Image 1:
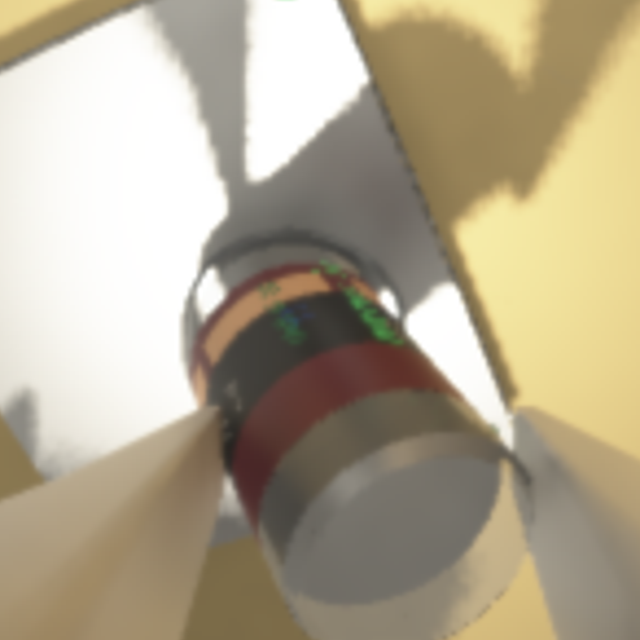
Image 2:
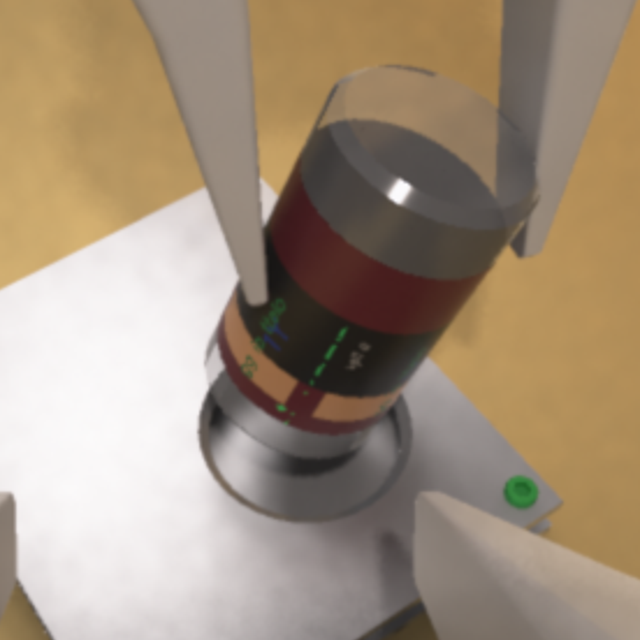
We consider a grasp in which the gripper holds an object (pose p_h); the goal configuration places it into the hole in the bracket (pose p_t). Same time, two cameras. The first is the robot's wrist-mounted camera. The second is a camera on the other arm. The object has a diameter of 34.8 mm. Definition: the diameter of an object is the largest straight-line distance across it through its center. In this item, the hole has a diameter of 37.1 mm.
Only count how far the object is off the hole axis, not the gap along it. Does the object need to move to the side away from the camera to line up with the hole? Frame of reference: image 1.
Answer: Yes
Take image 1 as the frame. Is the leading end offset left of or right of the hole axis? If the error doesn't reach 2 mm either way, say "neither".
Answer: Left
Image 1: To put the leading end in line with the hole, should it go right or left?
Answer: Right
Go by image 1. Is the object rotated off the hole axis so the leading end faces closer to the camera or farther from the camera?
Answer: Farther
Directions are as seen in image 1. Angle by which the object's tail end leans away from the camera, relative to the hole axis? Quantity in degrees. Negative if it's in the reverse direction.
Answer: -5
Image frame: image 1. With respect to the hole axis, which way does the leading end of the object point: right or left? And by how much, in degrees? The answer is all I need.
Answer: 20° left
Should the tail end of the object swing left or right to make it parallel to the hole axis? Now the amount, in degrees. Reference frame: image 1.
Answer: 20° left
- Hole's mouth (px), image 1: (293, 333)
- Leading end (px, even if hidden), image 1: (277, 335)
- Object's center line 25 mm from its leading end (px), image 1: (324, 409)
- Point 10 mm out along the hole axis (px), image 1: (290, 363)
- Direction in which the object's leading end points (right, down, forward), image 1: [-0.35, -0.42, 0.84]
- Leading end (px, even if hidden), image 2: (289, 386)
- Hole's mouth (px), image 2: (304, 426)
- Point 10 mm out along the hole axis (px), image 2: (306, 398)
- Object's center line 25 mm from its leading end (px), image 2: (341, 299)
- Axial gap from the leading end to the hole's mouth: 0.0081 m
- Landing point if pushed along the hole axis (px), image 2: (288, 409)
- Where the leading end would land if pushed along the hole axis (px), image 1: (280, 312)
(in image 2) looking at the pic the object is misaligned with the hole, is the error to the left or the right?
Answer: to the left
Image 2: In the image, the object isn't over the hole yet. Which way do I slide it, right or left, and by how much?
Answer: Right, 3.2 mm
